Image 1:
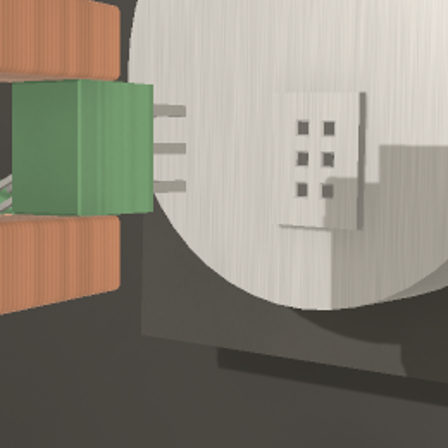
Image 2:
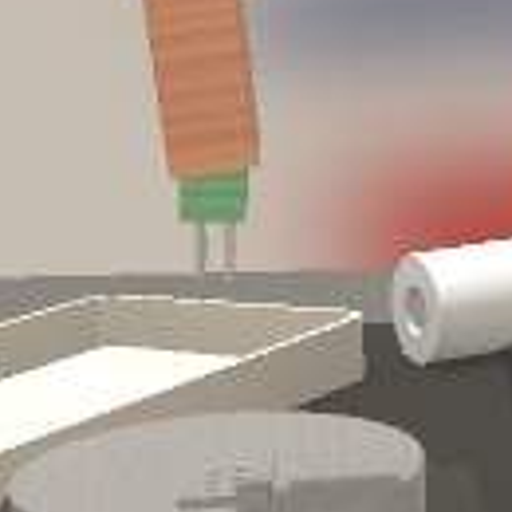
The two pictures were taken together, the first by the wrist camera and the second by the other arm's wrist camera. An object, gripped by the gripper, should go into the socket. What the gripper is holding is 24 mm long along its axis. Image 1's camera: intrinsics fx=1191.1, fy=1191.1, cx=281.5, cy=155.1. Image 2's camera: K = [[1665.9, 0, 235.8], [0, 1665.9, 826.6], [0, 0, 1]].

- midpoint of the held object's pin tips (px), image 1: [166, 148]
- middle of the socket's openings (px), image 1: [314, 159]
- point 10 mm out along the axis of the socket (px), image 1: [277, 159]
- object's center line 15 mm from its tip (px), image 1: [94, 148]
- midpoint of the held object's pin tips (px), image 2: [215, 272]
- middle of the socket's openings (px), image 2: [226, 479]
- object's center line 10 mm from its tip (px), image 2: [214, 213]
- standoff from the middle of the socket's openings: 36.9 mm
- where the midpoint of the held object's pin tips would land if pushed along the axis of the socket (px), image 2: [231, 476]
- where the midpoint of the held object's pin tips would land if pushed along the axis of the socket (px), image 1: [319, 150]
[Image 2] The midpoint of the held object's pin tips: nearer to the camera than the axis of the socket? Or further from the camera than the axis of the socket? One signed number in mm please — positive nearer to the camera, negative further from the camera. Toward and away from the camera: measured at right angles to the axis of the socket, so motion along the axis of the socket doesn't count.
-1.5
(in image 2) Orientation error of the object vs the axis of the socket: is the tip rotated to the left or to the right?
left
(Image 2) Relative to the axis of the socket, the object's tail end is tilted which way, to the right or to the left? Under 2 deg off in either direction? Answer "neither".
right
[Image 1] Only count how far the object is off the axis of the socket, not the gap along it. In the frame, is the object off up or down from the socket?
up
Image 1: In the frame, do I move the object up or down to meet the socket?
down
